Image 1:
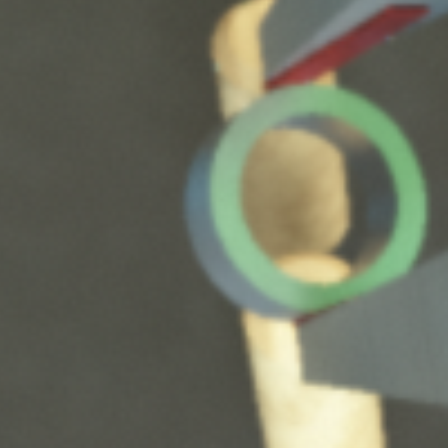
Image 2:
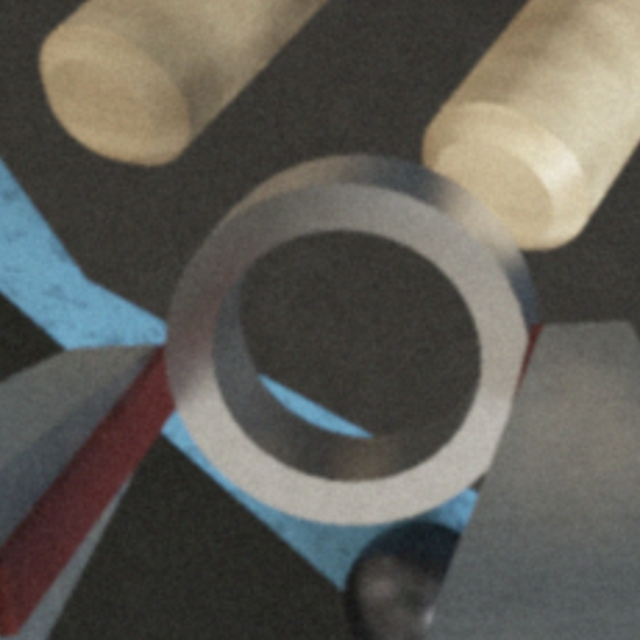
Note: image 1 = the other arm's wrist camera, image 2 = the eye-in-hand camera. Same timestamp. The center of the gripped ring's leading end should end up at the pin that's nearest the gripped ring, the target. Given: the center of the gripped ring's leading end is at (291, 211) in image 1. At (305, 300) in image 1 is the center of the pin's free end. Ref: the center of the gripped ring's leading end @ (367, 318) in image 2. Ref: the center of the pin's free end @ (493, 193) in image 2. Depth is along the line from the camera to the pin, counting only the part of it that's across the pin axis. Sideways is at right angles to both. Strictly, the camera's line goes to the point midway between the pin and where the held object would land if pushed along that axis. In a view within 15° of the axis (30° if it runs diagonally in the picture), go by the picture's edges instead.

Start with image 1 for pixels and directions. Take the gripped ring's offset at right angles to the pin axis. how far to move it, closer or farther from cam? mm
closer, 2.5 mm
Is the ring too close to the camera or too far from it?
Too far
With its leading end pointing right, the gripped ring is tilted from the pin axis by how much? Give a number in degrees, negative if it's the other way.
-23
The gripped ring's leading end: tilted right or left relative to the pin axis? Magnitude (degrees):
23 degrees left
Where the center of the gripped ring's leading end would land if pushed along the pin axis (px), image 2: (463, 190)
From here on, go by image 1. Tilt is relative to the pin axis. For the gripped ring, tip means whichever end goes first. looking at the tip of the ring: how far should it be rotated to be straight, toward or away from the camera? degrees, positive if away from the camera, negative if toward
-22°
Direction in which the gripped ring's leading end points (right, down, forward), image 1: [-0.35, 0.28, 0.90]
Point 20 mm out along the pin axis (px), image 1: (292, 206)
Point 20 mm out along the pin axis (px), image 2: (361, 374)
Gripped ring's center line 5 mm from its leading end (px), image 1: (309, 202)
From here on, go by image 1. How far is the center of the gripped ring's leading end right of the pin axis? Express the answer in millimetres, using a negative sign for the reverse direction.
-0.2
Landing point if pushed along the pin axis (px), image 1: (300, 280)
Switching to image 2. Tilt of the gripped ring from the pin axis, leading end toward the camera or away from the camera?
Away
